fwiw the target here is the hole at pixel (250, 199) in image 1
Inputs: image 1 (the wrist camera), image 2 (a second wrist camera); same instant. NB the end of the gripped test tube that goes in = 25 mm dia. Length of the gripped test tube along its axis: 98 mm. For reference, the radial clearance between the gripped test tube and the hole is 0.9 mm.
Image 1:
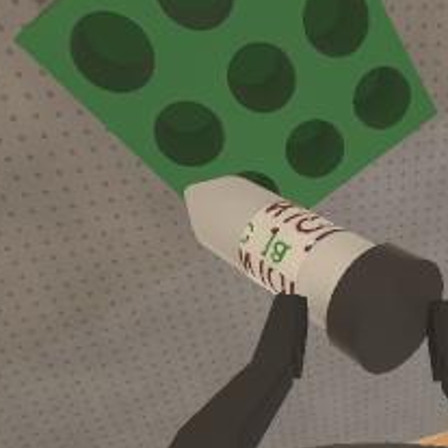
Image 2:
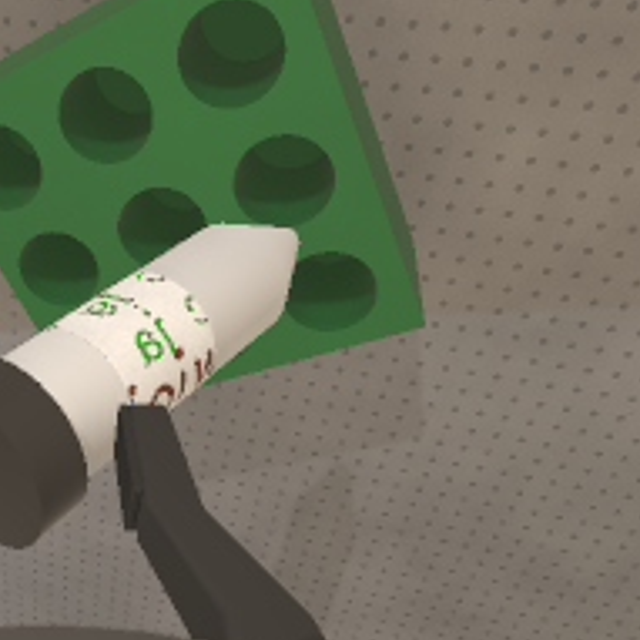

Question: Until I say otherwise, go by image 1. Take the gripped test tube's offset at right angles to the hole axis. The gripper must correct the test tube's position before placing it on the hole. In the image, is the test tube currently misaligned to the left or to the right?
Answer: To the left
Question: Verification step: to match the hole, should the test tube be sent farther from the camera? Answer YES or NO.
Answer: YES
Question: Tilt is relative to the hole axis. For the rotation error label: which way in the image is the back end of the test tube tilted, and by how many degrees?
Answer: Right, 26°
